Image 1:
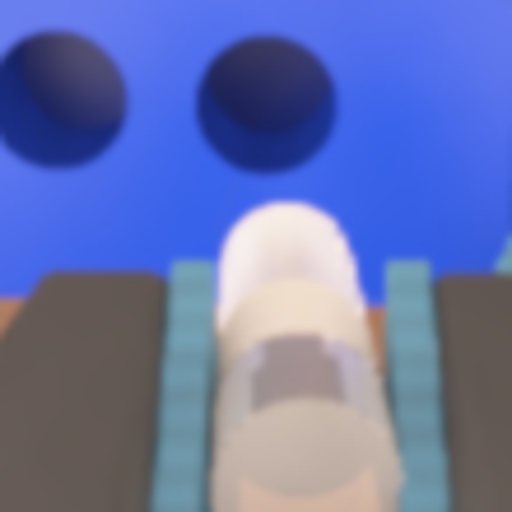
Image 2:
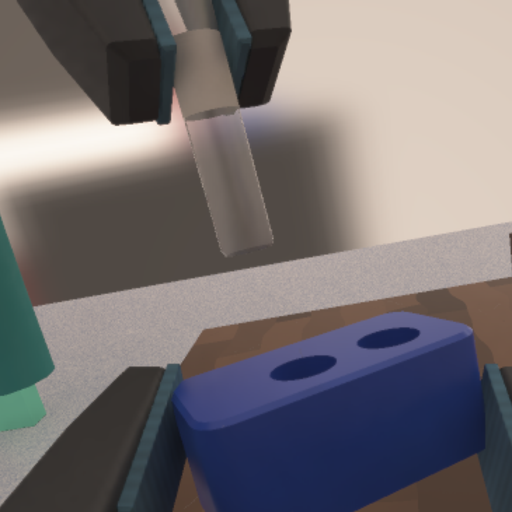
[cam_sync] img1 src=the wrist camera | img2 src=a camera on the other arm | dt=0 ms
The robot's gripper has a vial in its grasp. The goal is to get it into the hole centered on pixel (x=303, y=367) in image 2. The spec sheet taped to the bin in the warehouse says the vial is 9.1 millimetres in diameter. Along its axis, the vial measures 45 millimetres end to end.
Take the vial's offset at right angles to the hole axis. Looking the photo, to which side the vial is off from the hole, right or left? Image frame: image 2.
Left

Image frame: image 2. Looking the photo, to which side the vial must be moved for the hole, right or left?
Right

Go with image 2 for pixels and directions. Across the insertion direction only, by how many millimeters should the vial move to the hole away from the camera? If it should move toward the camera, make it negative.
-7 mm

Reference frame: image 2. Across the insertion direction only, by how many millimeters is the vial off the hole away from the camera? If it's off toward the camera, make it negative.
+7 mm

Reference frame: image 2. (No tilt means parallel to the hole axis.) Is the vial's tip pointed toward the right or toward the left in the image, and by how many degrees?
Toward the right, 2°

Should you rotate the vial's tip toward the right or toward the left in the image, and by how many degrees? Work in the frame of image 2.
Toward the left, 2°
